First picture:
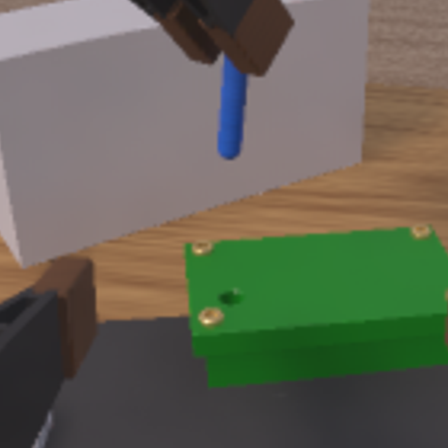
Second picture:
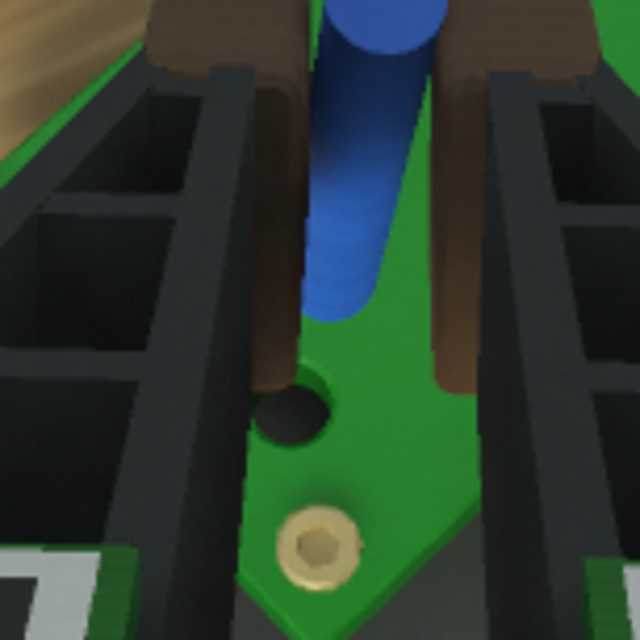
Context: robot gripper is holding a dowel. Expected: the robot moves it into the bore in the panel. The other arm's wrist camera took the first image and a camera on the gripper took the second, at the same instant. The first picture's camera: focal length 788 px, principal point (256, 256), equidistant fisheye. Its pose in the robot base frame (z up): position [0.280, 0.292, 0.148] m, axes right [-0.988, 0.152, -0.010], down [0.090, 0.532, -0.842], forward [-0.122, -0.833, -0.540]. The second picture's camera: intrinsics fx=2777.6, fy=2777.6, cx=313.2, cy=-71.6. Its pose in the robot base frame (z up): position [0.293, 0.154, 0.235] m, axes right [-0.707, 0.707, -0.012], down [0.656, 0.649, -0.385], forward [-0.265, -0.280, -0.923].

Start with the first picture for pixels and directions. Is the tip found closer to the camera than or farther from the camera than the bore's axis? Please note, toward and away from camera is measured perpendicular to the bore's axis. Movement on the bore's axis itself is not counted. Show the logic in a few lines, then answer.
The first picture: tip at (228, 158), bore at (231, 297)
The second picture: tip at (326, 288), bore at (290, 402)
Let g be the gap along the axis, d the offset away from the first picture's camera, and s the offset to the right in the first picture
s ≈ 0.5 mm
In the first picture it looks 33.6 mm out along the axis: 0.81 g + 0.58 d = 33.6
In the second picture it looks 6.8 mm out along the axis: 0.23 g + 0.81 d + 0.54 s = 6.8
Solving: g = 44.8 mm, d = -4.7 mm
Answer: closer
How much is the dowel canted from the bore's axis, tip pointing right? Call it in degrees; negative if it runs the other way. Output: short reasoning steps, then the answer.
Tip at (228, 158)
20 mm back along its center line: (234, 81)
If it were straight, that would be at (226, 81)
The difference has a component of 8.4 px right
At about 4.31 px/mm, that's 8.4 / 4.31 = 1.9 mm
Its top leans asin(1.9 / 20) = 5° that way, so its tip points left
Answer: -5
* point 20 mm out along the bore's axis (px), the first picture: (228, 235)
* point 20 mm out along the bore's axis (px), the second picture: (284, 338)
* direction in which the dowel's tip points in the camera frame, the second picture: [-0.06, 0.44, 0.90]
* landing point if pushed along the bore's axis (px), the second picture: (330, 441)
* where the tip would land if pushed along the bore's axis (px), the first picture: (233, 306)
